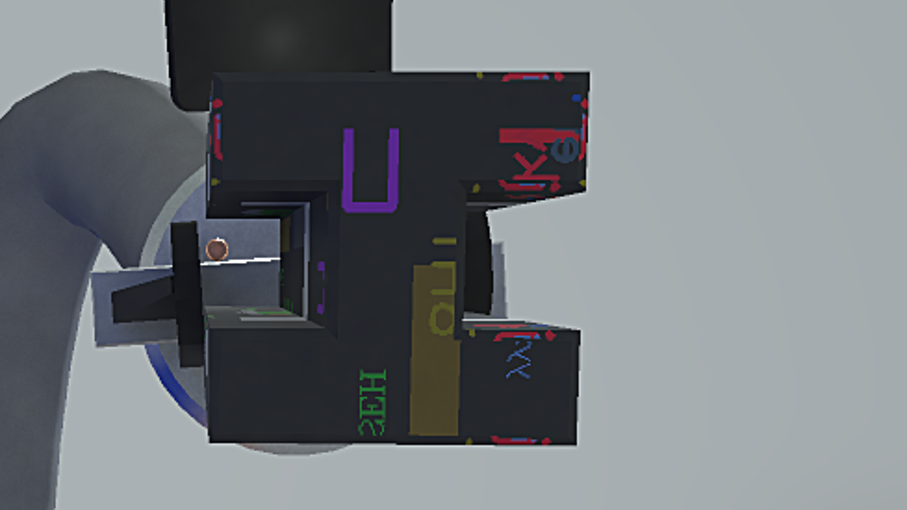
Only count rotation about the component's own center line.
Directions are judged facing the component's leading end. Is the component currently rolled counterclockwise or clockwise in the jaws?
Clockwise
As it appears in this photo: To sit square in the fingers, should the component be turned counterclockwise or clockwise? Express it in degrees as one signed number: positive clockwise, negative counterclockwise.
-4
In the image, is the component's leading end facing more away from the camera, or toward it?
Toward
